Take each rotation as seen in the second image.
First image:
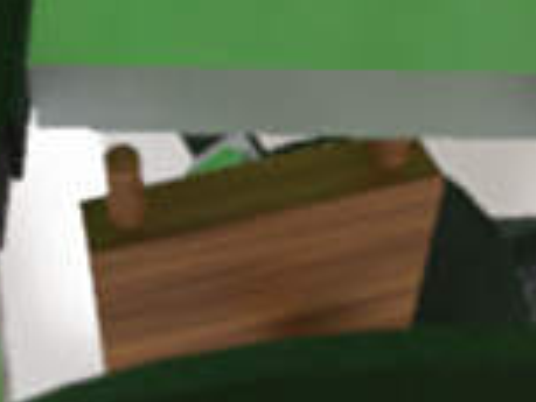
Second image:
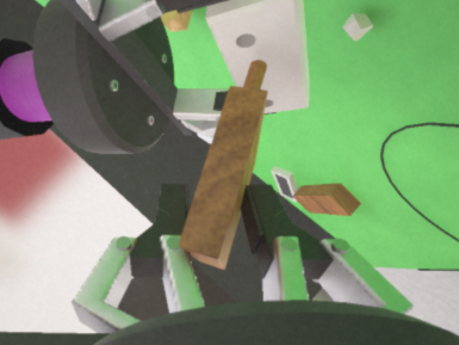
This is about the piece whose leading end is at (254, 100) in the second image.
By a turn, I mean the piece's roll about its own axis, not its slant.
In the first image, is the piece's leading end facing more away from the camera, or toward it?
toward

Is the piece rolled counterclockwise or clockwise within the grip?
counterclockwise

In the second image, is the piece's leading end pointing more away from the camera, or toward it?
away

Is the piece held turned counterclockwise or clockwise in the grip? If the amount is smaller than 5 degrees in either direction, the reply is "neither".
counterclockwise
